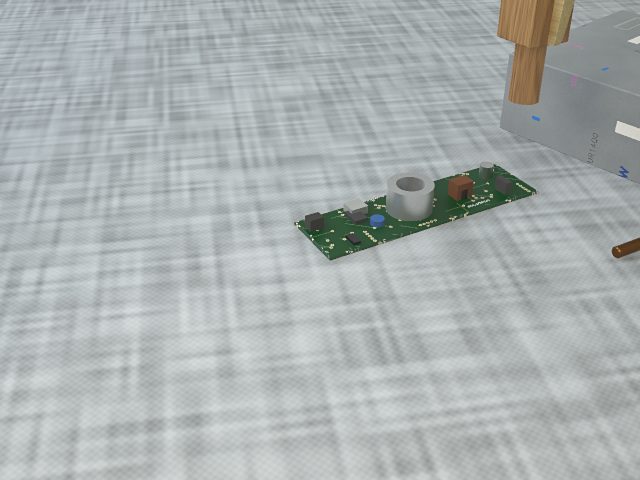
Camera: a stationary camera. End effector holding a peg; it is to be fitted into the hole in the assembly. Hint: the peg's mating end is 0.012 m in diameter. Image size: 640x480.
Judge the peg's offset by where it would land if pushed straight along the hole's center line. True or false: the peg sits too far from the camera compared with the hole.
False
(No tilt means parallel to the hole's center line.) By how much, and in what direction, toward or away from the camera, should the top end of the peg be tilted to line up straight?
4° toward the camera
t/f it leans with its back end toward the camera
false
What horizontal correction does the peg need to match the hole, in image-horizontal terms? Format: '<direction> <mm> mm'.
left 42.4 mm
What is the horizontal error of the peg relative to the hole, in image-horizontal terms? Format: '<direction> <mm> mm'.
right 42.4 mm
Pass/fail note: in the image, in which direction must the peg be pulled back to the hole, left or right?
Left
